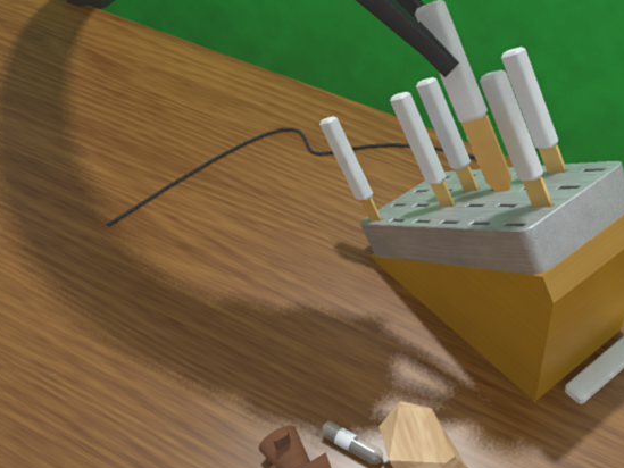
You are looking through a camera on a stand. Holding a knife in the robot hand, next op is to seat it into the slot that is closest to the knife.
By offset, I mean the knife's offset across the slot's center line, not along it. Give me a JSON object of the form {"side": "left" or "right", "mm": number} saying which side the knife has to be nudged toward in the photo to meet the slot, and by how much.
{"side": "left", "mm": 1}
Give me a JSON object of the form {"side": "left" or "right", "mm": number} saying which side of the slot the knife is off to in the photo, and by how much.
{"side": "right", "mm": 1}
